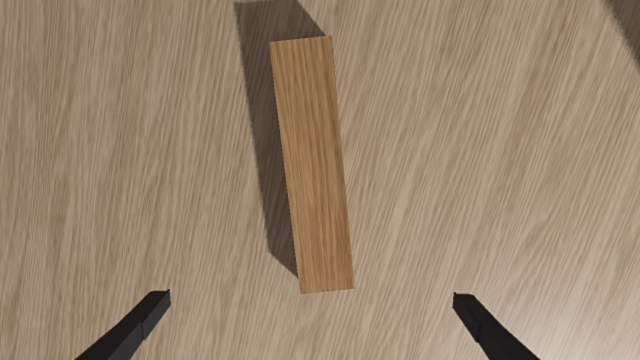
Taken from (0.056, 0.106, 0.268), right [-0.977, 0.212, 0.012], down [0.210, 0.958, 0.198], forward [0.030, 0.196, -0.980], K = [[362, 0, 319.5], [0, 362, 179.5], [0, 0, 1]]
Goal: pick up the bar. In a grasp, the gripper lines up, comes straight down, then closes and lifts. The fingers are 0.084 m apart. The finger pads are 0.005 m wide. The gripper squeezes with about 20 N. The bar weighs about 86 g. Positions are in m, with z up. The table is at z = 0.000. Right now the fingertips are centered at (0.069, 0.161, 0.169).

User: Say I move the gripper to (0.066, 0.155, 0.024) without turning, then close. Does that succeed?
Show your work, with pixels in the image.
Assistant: Open fingertips: (255, 179) and (378, 181)
Their height above the table: 0.024 m
Way in: clear.
Between the pads: nothing. They close 0.005 m short of it.
Answer: No.
